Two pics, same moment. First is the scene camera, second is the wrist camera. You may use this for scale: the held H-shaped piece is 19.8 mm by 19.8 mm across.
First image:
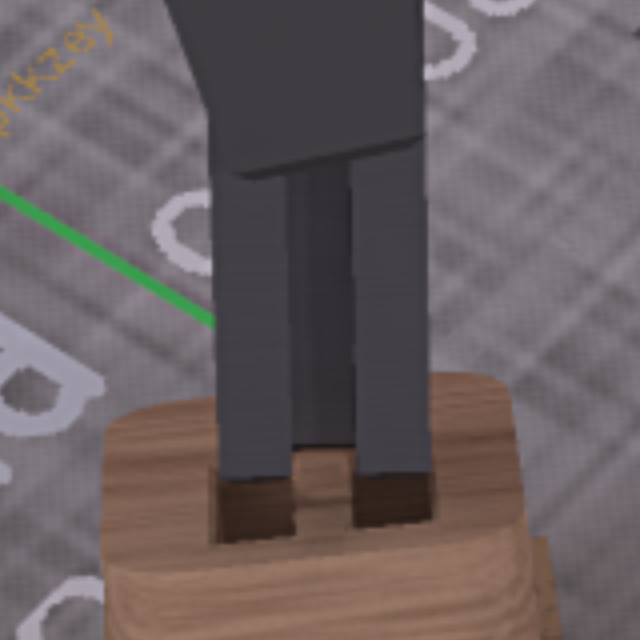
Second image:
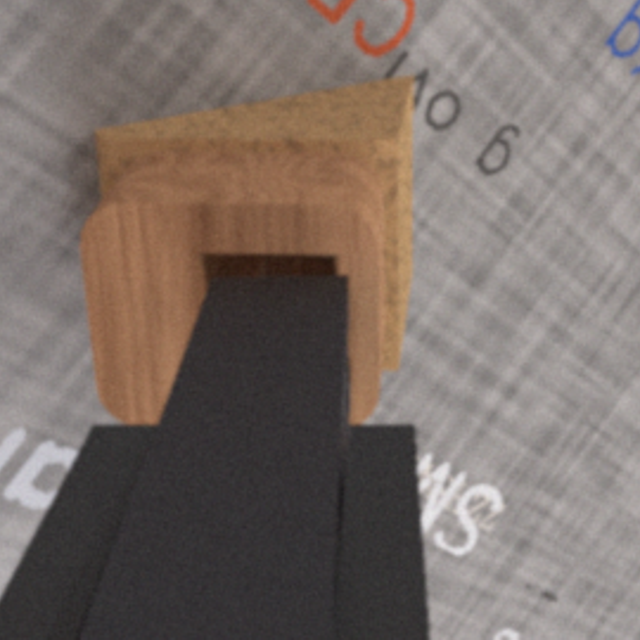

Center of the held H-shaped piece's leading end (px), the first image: (322,442)
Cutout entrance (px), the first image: (321,490)
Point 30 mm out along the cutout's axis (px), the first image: (287,193)
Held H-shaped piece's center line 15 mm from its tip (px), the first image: (319,296)
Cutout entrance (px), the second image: (271,316)
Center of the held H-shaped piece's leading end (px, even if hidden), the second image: (283,334)
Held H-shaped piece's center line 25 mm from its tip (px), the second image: (265,435)
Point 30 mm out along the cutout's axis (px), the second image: (233,449)
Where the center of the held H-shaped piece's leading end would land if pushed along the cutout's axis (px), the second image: (288,312)
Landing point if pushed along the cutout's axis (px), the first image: (329,500)
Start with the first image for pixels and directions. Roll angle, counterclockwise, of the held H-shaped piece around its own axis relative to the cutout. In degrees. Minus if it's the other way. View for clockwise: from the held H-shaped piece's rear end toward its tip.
0
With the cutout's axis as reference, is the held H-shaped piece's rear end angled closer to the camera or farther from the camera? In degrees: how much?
3° closer
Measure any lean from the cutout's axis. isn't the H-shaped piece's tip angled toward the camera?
no
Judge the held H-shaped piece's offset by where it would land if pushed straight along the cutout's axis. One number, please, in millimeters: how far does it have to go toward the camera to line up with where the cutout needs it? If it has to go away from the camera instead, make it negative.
-3 mm
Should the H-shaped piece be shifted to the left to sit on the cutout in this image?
Yes
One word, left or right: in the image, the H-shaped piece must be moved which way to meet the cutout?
left
